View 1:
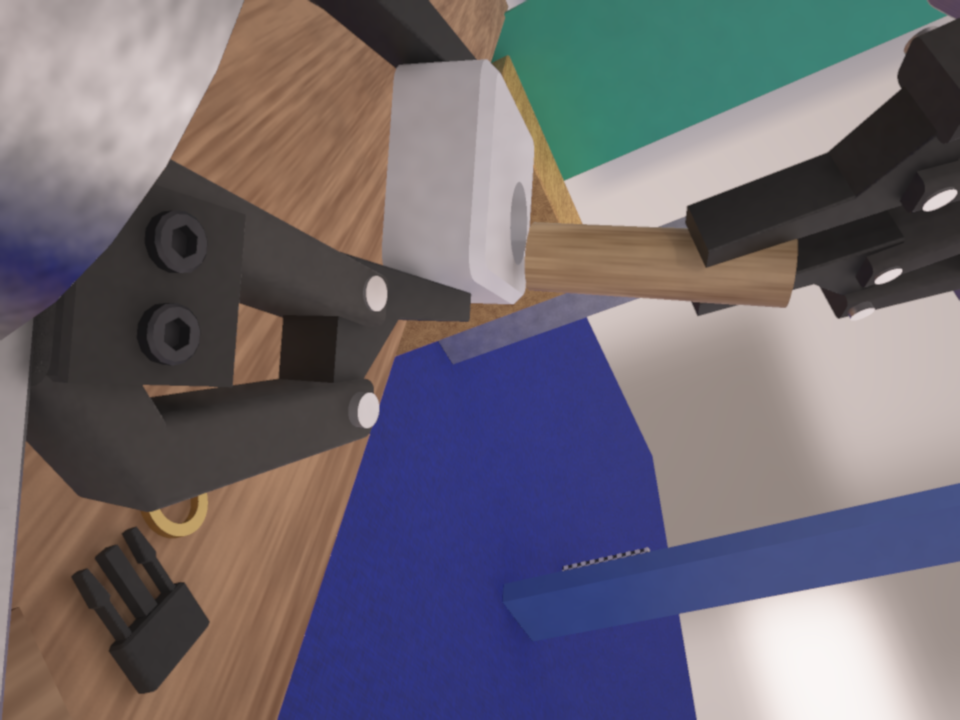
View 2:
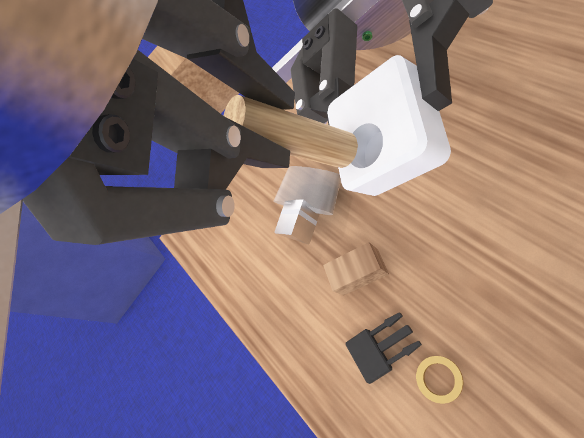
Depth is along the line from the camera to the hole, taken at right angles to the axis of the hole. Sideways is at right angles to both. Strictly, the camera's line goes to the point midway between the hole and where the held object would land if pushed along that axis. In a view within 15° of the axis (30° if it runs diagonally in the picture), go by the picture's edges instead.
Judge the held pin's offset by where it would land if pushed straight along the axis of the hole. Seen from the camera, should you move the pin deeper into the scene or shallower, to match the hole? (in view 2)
Shallower
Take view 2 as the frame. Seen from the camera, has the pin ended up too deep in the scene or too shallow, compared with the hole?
Too deep
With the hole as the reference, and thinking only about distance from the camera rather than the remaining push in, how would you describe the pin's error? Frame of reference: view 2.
Further from the camera than the target
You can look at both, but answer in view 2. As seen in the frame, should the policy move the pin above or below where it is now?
Above
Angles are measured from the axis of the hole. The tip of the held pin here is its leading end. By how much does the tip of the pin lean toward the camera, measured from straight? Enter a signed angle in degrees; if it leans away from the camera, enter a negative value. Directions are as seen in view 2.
3°
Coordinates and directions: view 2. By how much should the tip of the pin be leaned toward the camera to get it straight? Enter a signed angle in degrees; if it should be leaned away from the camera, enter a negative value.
-3°
